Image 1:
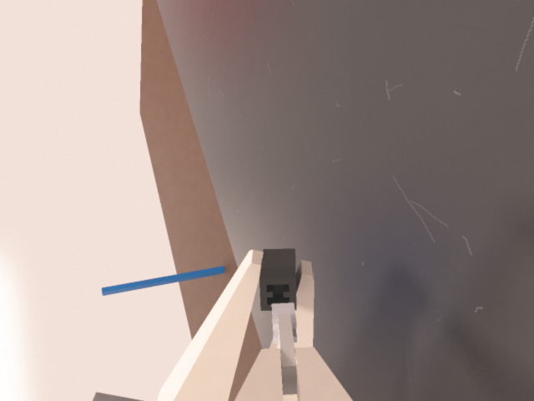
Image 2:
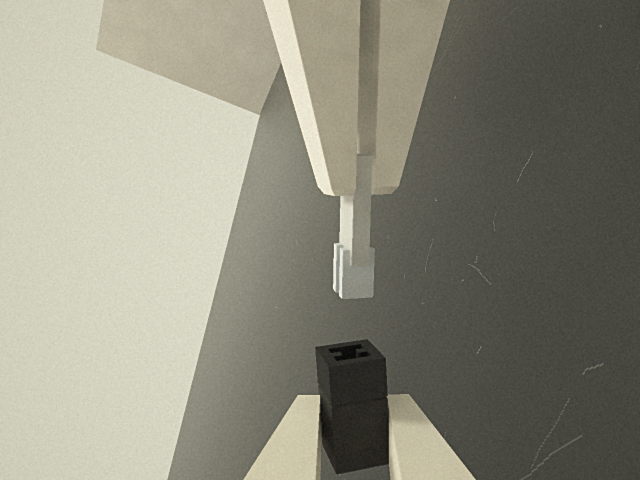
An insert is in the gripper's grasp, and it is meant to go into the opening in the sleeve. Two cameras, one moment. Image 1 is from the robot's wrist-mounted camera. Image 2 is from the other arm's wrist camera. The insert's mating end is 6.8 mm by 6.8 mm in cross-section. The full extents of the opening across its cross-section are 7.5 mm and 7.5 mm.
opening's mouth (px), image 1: [278, 294]
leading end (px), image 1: [283, 312]
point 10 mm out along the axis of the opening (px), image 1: [277, 311]
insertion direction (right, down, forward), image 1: [0.05, -0.32, 0.95]
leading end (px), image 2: [352, 293]
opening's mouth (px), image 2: [349, 352]
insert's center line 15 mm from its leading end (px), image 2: [354, 223]
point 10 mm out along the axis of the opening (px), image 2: [346, 306]
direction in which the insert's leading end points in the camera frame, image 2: [-0.01, 0.98, 0.20]
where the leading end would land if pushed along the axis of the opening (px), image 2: [356, 349]
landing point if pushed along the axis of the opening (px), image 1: [283, 291]
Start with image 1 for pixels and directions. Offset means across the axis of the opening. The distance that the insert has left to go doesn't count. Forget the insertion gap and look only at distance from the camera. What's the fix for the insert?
Move it away from the camera.
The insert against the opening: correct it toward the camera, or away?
away
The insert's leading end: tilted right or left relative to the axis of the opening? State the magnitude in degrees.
4 degrees left
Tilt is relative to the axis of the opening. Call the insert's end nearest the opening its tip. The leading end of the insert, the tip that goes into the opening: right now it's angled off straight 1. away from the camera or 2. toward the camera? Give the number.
2
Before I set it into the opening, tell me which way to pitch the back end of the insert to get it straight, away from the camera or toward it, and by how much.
Toward the camera by 3°
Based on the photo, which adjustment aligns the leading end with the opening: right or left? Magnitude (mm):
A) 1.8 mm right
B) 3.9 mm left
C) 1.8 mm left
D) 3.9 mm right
C
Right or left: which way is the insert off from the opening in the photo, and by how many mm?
Right, 1.8 mm
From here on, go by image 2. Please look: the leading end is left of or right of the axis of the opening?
right
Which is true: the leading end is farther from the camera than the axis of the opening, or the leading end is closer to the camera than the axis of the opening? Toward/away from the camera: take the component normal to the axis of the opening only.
farther
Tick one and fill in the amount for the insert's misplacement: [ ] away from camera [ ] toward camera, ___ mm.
Away from camera, 1.5 mm
